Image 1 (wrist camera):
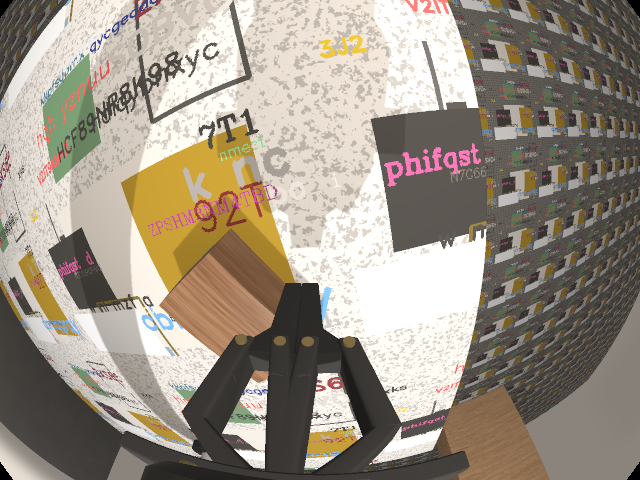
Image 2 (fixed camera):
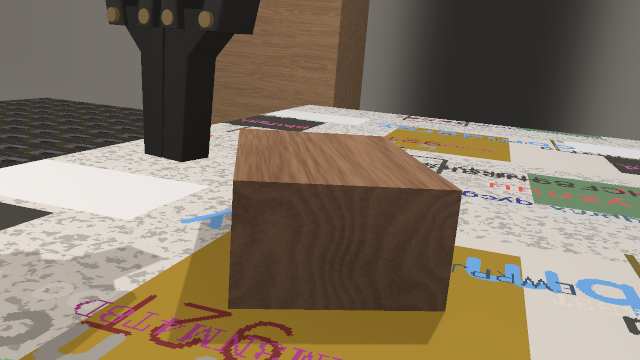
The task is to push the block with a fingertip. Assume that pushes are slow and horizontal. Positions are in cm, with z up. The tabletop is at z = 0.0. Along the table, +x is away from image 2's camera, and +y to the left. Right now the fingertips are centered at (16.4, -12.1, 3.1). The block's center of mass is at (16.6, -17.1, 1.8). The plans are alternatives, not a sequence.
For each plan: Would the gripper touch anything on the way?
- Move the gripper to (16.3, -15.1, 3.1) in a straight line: Yes
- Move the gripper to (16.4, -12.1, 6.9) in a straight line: No
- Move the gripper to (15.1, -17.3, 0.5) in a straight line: Yes
